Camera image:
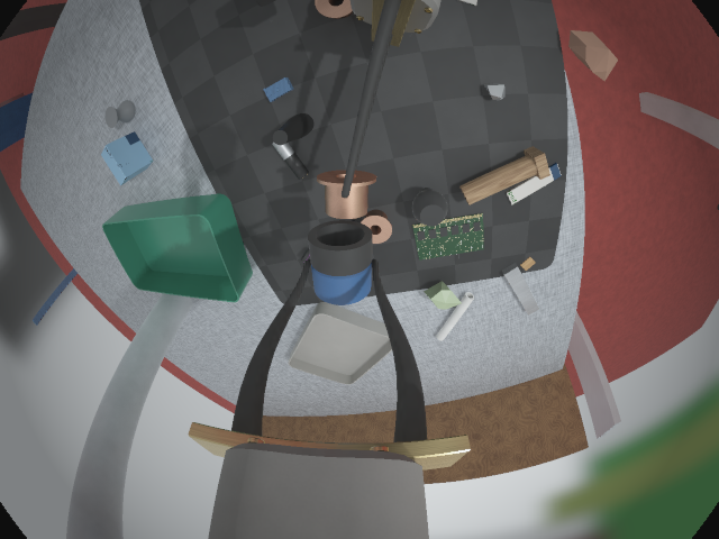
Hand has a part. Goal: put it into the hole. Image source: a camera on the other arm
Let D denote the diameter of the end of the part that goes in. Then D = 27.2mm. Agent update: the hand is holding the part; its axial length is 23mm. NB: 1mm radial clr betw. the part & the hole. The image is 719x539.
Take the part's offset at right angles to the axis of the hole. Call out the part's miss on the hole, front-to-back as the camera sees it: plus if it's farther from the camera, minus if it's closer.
+17 mm
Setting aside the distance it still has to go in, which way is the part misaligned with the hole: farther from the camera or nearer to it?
Farther
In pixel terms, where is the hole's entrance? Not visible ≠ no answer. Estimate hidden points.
(340, 233)
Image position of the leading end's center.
(346, 210)
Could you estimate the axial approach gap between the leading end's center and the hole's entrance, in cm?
0.8
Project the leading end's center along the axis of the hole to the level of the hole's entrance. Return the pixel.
(346, 221)
